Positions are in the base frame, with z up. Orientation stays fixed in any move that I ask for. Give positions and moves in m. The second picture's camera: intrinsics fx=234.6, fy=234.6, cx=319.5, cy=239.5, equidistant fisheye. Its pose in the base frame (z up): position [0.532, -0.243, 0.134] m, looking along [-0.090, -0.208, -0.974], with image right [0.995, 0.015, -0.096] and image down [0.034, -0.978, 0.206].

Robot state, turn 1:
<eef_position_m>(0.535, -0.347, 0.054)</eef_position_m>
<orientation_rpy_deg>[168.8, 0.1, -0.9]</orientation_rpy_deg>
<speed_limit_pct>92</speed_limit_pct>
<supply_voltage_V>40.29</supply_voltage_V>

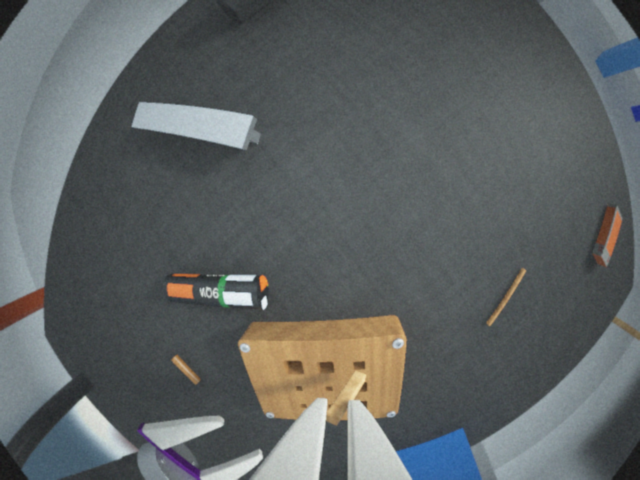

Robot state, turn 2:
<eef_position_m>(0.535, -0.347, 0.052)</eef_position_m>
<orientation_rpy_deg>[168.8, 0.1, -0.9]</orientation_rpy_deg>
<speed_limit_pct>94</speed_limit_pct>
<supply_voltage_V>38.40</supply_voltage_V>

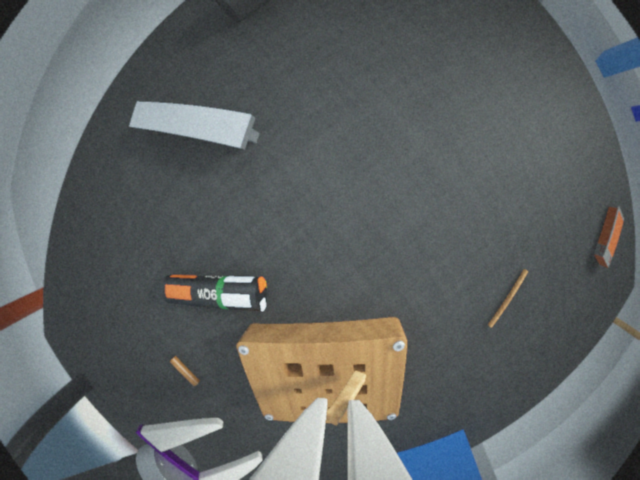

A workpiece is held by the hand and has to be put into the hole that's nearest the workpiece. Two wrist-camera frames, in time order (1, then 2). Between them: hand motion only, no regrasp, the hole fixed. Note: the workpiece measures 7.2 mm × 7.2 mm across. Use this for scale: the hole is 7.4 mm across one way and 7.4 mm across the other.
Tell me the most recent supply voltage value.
38.40 V
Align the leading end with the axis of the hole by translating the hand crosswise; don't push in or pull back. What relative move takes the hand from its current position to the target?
(0.000, 0.000, 0.000)
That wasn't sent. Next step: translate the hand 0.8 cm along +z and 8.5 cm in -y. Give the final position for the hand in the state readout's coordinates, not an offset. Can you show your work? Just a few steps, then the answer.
Now at (0.535, -0.347, 0.052)
Move by (0.000, -0.085, 0.008)
x: 0.535 + 0.000 = 0.535
y: -0.347 - 0.085 = -0.432
z: 0.052 + 0.008 = 0.060
So: (0.535, -0.432, 0.060)
